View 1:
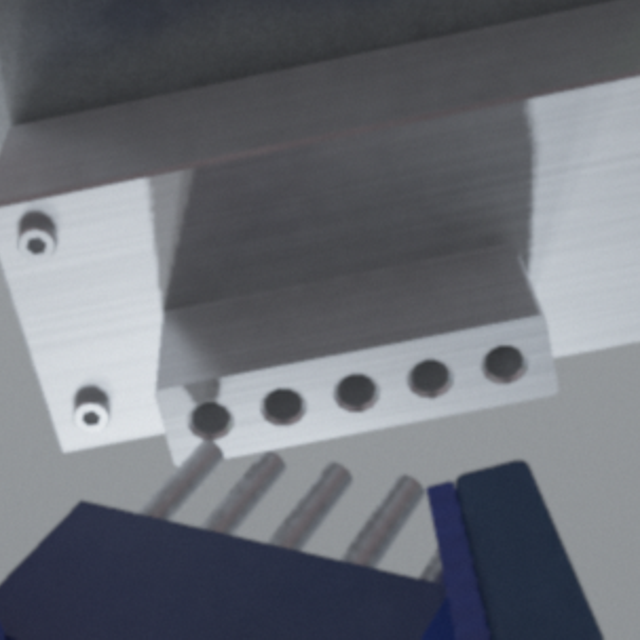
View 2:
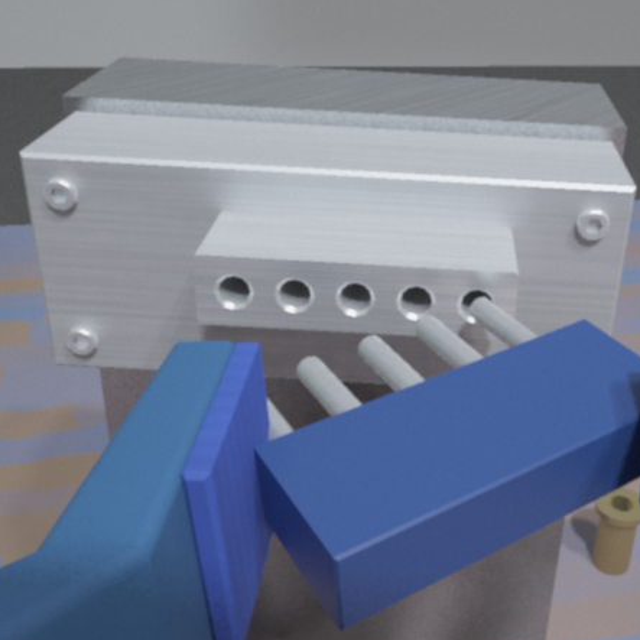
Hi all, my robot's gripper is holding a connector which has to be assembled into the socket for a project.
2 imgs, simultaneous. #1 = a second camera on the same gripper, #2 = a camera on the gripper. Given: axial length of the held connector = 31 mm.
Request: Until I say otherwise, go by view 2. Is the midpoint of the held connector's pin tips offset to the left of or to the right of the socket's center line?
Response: Right
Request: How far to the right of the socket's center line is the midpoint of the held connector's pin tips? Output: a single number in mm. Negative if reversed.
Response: +2.8
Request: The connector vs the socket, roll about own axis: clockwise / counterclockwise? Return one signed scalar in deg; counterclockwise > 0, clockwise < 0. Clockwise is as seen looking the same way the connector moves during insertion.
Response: +4
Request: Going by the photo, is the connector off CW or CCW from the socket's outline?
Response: It's off 4° CCW.
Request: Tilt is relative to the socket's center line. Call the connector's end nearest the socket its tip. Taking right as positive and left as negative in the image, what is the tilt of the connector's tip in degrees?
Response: -34°
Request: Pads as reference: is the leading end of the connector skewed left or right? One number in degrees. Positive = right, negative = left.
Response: -34
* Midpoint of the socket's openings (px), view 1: [356, 392]
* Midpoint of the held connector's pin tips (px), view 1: [339, 475]
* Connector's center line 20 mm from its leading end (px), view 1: [225, 625]
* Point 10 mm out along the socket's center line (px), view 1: [365, 454]
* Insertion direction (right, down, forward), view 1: [-0.01, -0.33, 0.94]
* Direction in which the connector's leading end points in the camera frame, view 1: [0.54, -0.37, 0.75]
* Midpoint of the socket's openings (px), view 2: [355, 298]
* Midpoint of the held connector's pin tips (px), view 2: [369, 347]
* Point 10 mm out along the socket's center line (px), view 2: [347, 336]
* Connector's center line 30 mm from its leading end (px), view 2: [525, 496]
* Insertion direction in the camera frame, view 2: [0.03, -0.46, 0.89]
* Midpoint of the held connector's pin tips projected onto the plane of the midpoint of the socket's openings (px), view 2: [377, 299]
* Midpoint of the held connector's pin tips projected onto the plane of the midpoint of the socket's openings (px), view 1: [330, 398]
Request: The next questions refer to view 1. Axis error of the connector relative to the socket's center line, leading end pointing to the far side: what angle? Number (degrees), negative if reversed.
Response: -2
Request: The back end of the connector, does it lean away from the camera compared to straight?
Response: Yes
